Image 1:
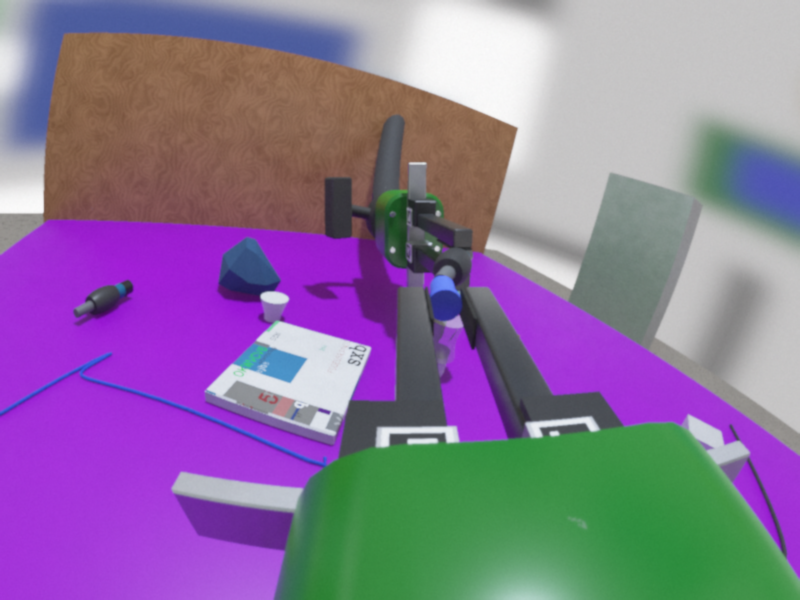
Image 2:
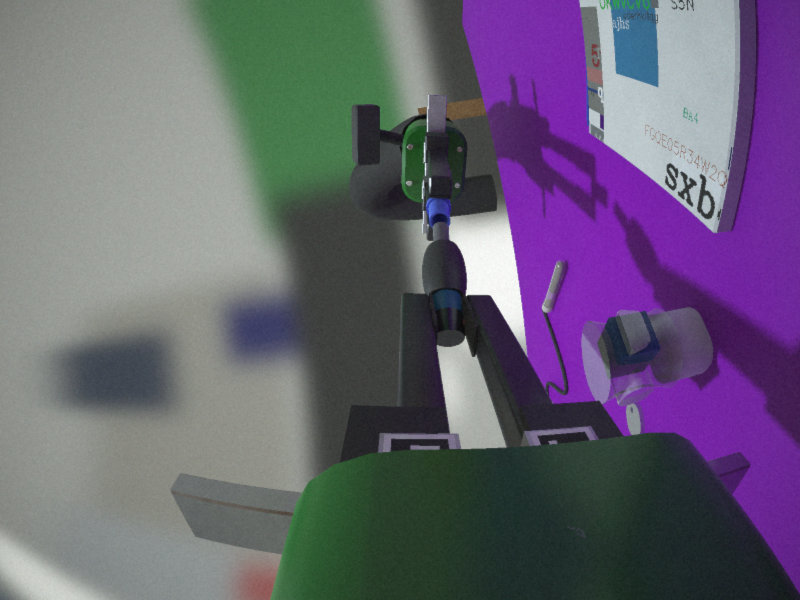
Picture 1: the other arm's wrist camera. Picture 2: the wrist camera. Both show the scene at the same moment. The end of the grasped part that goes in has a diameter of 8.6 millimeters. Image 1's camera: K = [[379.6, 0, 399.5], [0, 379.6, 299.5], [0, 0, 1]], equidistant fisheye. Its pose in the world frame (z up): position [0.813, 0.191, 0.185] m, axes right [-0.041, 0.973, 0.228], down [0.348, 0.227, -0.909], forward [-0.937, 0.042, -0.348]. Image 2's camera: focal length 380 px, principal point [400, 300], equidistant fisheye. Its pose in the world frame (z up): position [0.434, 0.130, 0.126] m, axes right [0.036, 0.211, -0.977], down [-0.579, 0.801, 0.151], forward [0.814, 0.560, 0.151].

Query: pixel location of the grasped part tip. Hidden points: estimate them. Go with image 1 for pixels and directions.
[440, 281]

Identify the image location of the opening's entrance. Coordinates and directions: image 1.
[441, 287]

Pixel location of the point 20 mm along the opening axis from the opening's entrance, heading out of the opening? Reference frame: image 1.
[439, 275]

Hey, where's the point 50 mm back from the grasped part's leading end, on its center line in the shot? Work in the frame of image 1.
[457, 261]

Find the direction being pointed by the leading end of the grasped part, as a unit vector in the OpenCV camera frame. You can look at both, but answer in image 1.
[-0.32, 0.31, -0.89]

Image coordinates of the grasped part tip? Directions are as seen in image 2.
[440, 227]

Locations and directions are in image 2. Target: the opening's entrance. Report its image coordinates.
[439, 221]

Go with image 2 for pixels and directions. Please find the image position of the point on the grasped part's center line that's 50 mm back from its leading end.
[446, 299]

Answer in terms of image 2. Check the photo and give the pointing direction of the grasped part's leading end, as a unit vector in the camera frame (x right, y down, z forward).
[0.02, -0.79, 0.62]

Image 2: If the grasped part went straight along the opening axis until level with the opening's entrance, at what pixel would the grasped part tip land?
[439, 221]

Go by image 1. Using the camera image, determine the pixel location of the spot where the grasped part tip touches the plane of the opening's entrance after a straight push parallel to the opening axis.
[441, 287]

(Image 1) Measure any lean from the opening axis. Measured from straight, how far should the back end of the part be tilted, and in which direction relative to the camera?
6°, toward the camera

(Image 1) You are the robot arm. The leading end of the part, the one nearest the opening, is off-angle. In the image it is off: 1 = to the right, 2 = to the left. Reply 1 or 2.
2
